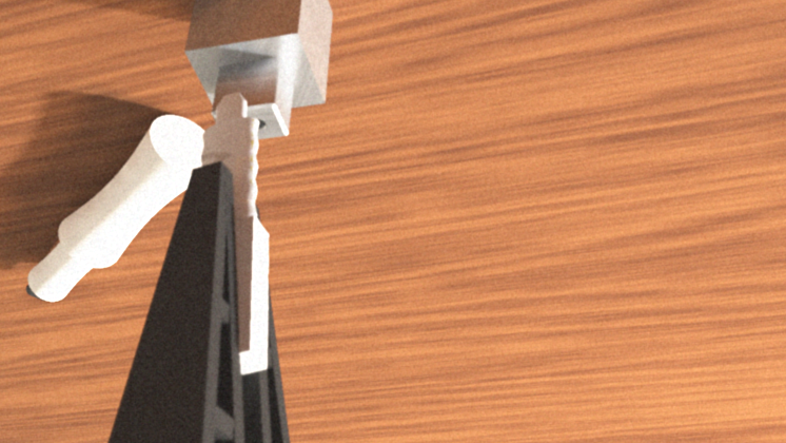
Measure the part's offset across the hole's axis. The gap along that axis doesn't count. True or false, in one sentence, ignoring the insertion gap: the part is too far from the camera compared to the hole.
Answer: False, it is not too far from the camera.
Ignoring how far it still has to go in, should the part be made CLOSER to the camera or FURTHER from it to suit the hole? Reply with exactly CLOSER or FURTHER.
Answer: FURTHER
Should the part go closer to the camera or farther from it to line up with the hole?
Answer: Farther
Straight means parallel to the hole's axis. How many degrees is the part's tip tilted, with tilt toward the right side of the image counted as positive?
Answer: -4°
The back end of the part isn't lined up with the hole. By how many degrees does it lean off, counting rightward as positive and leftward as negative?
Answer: +4°
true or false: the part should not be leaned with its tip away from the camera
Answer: true
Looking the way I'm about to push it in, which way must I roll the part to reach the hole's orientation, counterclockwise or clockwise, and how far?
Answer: Clockwise, 7°.
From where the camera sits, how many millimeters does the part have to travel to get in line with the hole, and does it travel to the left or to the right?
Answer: 3 mm, to the right
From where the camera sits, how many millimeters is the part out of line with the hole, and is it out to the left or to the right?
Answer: 3 mm, to the left
